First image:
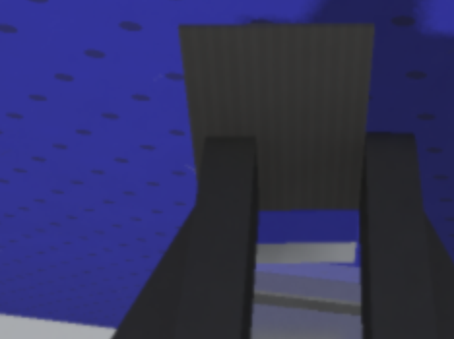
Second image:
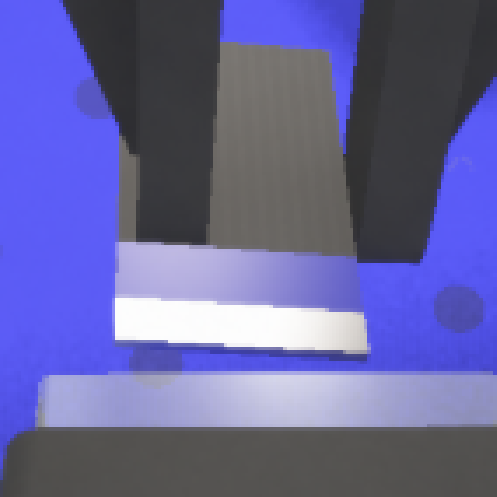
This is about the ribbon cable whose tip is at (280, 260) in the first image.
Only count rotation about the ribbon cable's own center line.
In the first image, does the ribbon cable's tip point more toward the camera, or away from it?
Away
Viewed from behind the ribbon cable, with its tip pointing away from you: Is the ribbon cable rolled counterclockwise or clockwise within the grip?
Counterclockwise
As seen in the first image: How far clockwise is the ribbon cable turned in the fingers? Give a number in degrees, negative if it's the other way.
-2
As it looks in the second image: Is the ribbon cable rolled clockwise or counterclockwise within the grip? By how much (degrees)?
Clockwise, 2°
